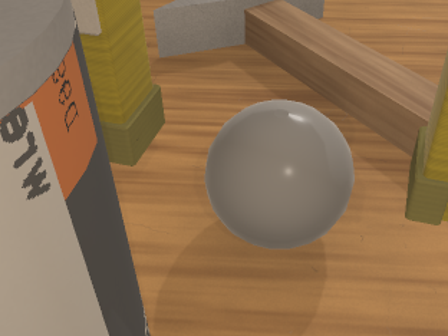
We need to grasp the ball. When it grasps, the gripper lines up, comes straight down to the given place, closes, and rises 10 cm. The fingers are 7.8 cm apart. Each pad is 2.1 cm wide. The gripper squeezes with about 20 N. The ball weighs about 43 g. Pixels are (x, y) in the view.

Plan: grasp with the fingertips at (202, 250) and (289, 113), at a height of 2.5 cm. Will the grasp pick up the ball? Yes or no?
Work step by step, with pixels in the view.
Way in: clear.
The fingers overlap it by 2.6 cm from their tips.
Width at the pads: 5.1 cm
Once gripped, the pads press on it head-on.
Weight: about 43 g
Center of mass: (278, 174), 0.9 cm horizontally from the middle of where it's gripped
The pads can hold that.
Answer: Yes
